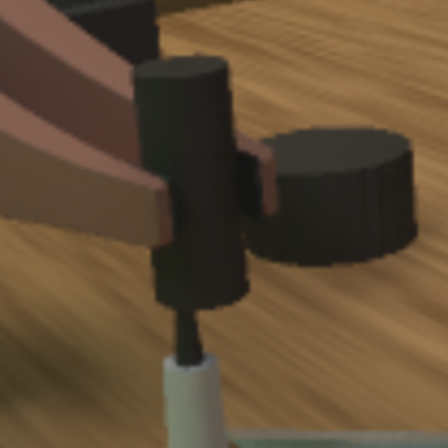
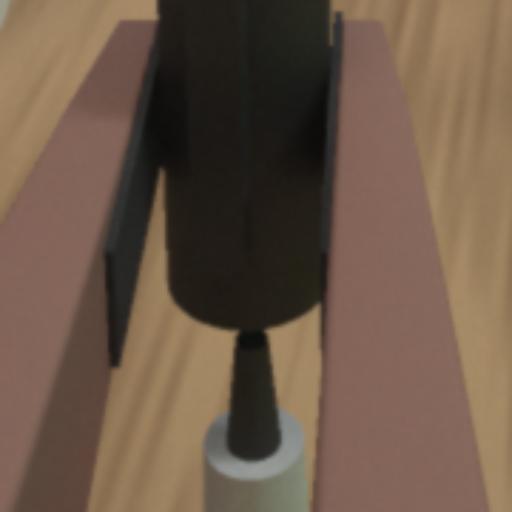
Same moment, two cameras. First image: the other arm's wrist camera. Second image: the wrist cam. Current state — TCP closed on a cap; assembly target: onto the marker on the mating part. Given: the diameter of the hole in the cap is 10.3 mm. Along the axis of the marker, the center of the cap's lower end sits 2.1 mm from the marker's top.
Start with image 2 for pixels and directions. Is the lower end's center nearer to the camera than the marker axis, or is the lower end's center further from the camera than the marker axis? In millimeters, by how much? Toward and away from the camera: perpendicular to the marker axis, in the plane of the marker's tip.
Further, 5.2 mm
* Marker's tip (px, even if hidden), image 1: (183, 300)
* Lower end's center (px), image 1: (202, 295)
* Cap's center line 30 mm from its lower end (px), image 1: (183, 102)
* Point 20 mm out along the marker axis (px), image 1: (170, 175)
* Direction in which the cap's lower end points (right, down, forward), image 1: [0.10, 0.95, 0.29]
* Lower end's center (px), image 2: (250, 276)
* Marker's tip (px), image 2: (251, 338)
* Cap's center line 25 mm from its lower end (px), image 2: (244, 15)
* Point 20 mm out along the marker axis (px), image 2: (246, 127)
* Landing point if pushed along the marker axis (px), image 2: (251, 297)
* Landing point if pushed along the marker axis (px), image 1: (203, 307)

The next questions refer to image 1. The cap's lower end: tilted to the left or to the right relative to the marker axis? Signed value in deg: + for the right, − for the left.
0.0
